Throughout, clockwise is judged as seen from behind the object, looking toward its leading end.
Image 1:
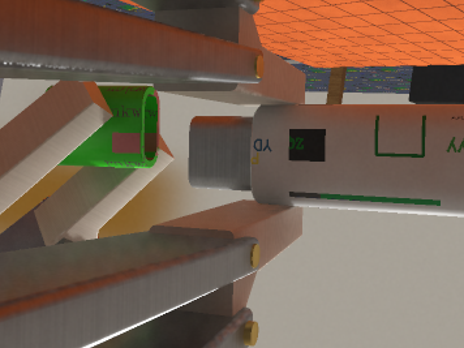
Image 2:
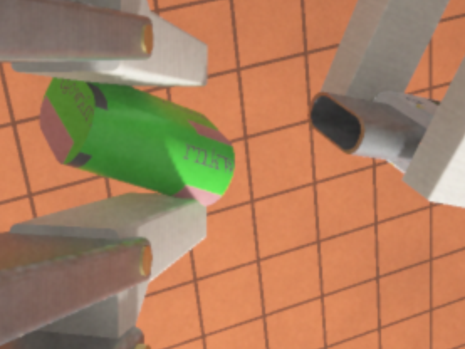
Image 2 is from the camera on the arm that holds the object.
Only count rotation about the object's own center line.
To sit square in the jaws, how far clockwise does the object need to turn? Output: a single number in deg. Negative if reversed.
-27
